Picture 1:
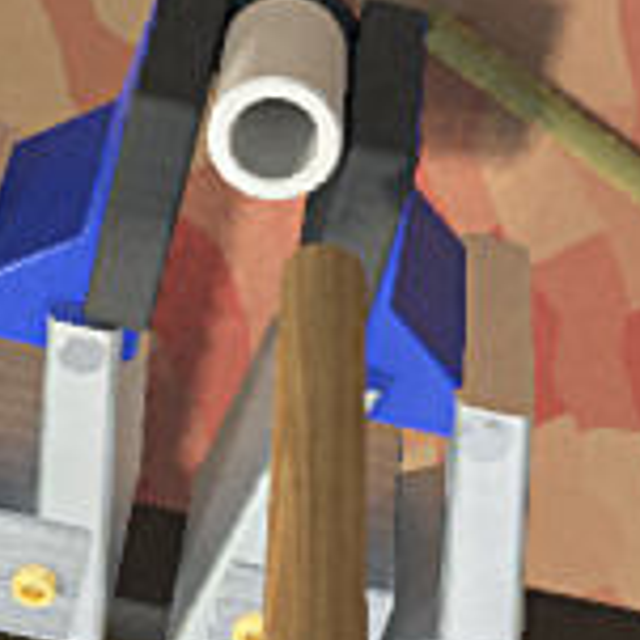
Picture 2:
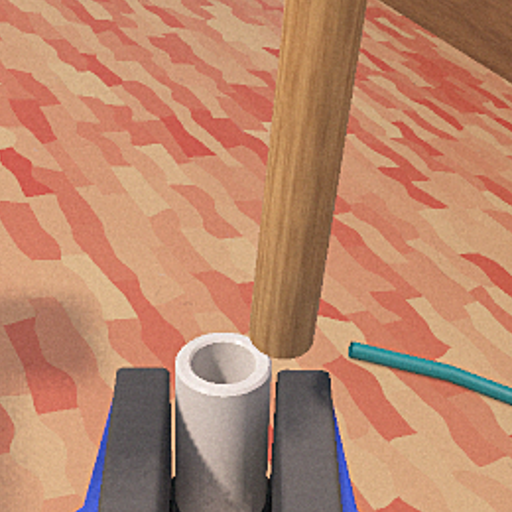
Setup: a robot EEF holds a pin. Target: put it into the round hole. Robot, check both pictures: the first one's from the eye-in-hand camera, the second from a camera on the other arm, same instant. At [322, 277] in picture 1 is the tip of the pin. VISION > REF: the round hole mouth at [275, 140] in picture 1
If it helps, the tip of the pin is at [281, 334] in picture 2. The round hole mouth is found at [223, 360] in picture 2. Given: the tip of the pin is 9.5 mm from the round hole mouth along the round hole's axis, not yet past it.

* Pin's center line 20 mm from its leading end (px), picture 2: [300, 192]
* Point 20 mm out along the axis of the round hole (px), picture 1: [263, 244]
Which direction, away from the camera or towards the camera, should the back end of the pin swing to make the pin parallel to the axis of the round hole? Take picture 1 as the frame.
Towards
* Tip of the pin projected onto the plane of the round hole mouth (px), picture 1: [325, 228]
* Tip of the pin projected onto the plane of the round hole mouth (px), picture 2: [277, 402]
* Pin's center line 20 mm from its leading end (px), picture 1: [319, 437]
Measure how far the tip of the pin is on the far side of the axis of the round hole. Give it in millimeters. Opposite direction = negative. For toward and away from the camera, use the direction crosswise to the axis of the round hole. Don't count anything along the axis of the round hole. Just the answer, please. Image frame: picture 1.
+8.1
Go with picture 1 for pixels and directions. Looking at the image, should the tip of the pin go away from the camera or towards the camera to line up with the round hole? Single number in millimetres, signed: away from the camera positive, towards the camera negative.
-8.1
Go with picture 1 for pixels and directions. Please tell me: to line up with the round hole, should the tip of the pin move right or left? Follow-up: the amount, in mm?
5.1 mm left
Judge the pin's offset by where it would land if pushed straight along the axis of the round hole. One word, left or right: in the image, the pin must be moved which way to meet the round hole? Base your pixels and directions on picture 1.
left
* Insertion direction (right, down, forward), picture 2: [-0.03, 0.93, 0.36]
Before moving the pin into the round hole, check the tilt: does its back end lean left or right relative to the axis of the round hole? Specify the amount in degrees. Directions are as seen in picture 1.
1° right
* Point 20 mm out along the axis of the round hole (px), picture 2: [226, 217]
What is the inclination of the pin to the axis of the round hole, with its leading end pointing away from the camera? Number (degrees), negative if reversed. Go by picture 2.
+9
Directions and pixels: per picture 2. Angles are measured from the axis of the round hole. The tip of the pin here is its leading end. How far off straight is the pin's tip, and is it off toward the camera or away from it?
9°, away from the camera
